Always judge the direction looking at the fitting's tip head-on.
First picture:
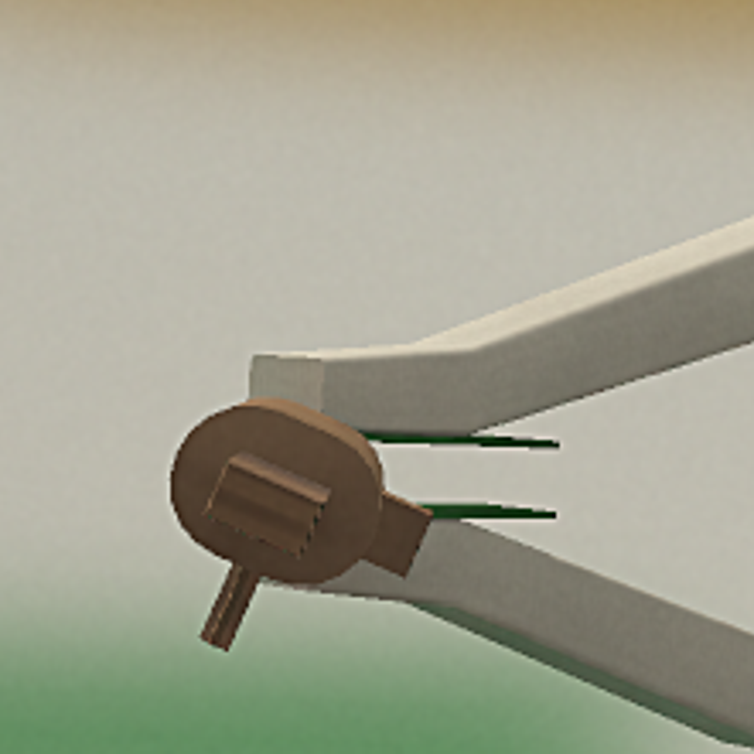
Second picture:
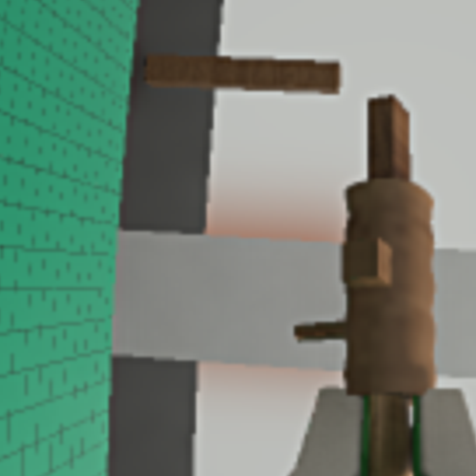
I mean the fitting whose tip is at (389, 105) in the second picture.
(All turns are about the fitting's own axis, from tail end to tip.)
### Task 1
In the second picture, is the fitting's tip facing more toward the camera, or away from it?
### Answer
away

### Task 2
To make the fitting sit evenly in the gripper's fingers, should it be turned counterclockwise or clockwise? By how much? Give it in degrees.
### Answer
counterclockwise, 20°
